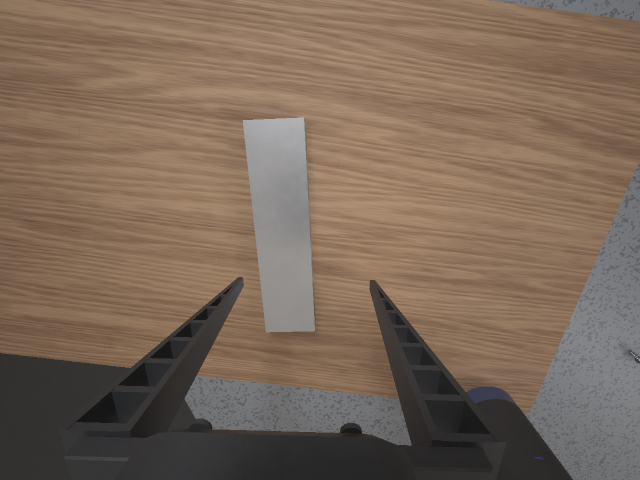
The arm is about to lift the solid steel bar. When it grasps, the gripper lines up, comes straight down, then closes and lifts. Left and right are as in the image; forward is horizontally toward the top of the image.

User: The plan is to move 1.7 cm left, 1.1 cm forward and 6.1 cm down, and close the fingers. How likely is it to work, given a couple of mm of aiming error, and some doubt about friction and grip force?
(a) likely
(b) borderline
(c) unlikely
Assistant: a

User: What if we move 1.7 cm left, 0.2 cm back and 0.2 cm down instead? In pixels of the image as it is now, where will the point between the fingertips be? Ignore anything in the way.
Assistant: [279, 284]
